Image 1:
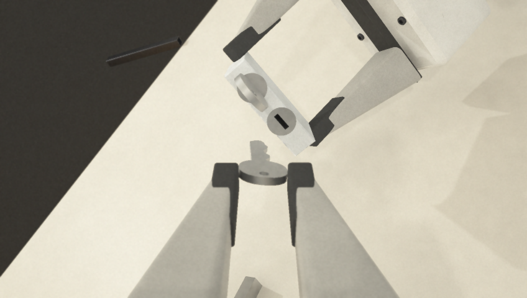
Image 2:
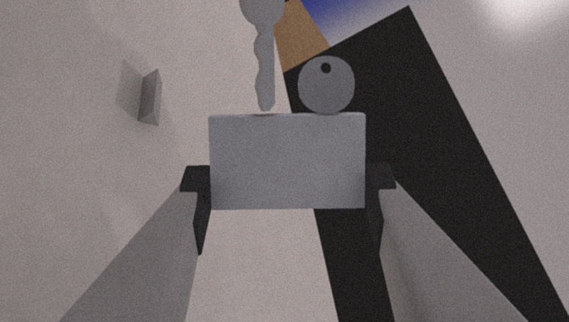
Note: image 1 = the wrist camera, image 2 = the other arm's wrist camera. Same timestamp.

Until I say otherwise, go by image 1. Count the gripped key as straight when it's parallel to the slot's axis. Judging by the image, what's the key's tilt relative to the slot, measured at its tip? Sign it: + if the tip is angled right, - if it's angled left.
-3.5°
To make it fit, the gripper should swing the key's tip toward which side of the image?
Right
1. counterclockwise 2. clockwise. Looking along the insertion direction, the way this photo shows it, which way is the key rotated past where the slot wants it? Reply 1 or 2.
1
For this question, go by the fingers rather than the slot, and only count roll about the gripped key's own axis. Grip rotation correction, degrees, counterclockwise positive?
+6.3°
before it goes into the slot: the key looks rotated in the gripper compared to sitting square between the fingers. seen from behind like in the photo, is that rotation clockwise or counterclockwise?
clockwise
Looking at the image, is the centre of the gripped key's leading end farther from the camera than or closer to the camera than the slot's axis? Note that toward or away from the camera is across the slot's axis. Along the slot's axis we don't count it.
Farther
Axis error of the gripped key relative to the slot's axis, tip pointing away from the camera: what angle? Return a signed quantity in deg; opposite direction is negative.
2.6
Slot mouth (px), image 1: (281, 121)
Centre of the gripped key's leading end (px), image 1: (257, 142)
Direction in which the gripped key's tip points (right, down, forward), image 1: [-0.06, -0.30, 0.95]
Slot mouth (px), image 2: (264, 114)
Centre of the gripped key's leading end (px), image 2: (265, 111)
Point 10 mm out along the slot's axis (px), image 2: (263, 85)
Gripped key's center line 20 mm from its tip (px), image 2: (263, 59)
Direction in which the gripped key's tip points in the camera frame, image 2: [0.02, 0.98, 0.21]
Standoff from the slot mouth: 0.7 mm
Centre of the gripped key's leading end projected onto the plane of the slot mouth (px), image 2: (265, 113)
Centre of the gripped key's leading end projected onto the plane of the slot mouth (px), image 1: (258, 142)
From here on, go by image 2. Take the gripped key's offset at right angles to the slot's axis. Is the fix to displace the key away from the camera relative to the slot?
No
